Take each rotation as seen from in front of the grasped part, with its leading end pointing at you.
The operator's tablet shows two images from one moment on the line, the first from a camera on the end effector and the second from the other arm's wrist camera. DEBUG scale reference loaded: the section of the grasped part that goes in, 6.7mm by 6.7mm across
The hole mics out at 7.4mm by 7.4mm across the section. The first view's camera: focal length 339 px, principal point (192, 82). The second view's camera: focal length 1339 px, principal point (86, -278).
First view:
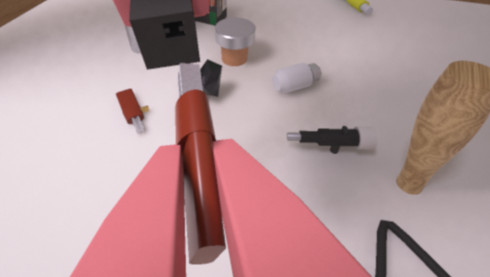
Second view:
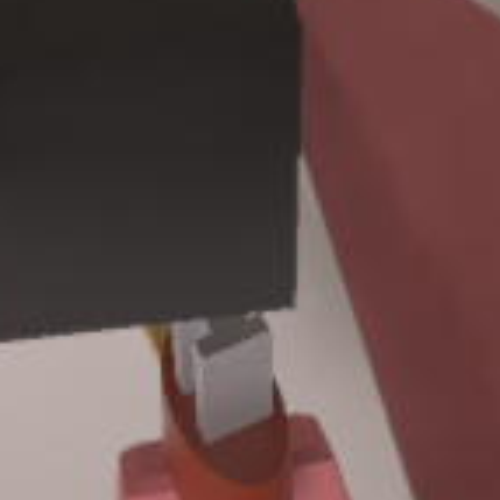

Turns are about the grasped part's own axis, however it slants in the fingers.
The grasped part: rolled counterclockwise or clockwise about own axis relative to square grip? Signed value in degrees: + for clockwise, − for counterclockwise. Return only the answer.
-13
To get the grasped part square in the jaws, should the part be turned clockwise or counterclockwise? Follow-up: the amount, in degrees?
13° clockwise
